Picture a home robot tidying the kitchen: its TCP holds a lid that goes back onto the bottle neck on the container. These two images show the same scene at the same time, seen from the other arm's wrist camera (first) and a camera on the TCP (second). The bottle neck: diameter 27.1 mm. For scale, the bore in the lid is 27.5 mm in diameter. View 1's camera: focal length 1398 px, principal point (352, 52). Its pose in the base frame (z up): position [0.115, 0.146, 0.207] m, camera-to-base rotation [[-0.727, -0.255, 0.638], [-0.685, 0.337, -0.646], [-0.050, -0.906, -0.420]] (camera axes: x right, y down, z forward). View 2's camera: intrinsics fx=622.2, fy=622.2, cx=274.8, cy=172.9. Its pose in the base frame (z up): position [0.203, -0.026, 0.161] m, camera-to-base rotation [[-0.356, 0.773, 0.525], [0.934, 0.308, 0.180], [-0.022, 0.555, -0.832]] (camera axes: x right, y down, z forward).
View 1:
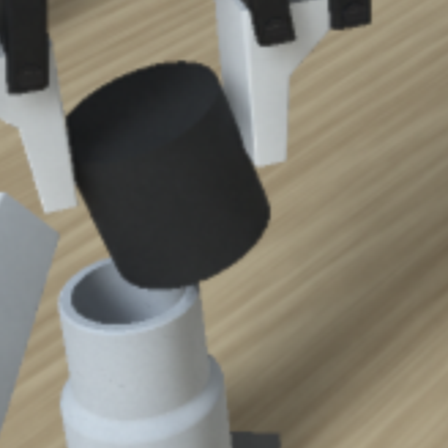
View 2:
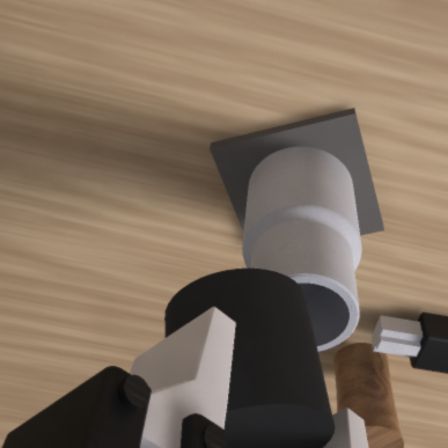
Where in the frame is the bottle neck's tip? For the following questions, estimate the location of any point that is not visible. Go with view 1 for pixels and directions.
(129, 290)
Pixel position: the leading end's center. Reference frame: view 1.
(193, 234)
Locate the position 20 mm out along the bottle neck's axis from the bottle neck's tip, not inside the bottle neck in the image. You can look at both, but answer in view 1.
(116, 199)
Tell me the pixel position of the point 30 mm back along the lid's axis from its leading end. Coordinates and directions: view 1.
(138, 111)
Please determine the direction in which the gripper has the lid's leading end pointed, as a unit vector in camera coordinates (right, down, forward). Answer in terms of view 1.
[0.29, 0.83, 0.48]
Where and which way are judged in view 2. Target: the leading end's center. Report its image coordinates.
(236, 310)
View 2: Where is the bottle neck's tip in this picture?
(303, 316)
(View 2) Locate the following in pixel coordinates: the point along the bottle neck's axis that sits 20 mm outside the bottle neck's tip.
(304, 386)
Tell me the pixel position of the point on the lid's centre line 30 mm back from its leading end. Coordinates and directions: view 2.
(253, 441)
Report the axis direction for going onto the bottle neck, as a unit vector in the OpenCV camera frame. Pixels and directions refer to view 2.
[0.02, -0.55, 0.83]
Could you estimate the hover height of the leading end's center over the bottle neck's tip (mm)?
4 mm
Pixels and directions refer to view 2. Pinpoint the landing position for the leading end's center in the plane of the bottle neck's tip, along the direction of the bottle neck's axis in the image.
(237, 297)
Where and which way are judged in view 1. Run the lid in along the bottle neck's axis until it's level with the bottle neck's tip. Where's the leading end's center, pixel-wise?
(195, 252)
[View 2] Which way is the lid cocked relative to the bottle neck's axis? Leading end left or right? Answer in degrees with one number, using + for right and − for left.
-10
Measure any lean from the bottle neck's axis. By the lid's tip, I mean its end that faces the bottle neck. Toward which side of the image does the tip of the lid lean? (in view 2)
Left
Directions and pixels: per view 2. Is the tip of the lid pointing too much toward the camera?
Yes
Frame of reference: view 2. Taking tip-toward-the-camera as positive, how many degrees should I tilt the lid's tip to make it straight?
-11 degrees
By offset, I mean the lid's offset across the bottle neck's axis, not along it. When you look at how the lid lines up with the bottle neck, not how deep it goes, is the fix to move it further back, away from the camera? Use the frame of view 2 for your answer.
Yes
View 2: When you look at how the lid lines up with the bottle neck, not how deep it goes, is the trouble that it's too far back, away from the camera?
No
